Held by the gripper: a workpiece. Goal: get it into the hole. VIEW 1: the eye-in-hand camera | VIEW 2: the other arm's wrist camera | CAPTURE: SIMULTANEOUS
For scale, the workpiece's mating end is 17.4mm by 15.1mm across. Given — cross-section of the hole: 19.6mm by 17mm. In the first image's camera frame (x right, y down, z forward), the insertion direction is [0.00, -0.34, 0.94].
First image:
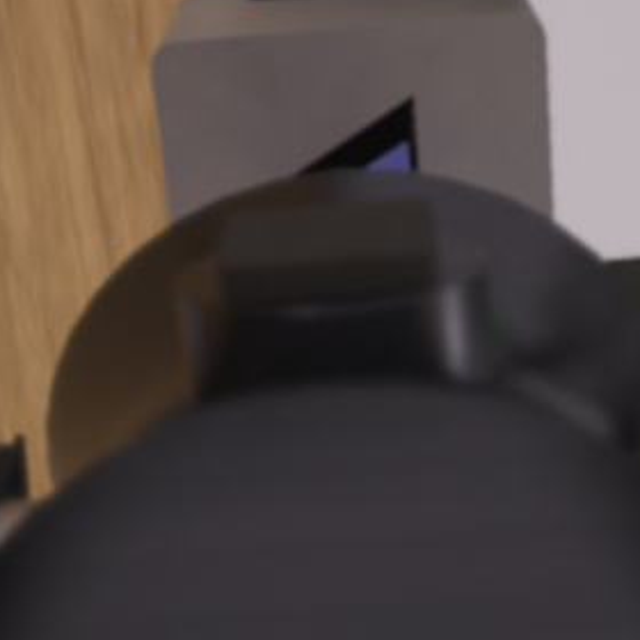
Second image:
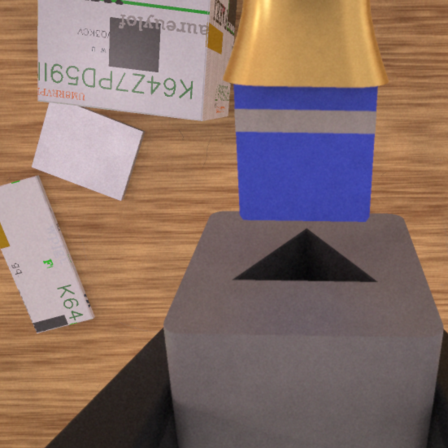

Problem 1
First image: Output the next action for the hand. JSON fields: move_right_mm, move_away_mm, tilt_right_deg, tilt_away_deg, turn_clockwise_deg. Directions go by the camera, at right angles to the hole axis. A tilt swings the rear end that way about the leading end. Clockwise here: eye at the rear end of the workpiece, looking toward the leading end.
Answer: {"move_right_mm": 0.2, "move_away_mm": -0.2, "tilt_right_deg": 0, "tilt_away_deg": 0, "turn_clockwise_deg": 0}
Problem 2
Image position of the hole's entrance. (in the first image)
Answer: (360, 200)
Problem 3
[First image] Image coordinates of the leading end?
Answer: (359, 232)
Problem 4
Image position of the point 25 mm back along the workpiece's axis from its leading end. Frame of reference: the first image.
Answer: (360, 346)
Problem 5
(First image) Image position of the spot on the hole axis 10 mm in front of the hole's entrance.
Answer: (361, 236)
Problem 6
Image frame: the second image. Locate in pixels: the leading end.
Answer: (305, 207)
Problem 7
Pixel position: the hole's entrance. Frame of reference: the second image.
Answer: (305, 261)
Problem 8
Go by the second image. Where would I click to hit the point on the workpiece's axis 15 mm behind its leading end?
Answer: (306, 101)
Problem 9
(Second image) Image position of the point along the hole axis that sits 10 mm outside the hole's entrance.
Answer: (306, 198)
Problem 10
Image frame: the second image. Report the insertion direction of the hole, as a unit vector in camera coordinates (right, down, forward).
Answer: [-0.02, 0.90, 0.43]
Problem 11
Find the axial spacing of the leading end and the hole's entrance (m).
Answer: 0.0086
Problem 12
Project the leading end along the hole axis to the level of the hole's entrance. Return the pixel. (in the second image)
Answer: (304, 260)
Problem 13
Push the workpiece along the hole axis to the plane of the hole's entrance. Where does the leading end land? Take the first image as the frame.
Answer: (358, 202)
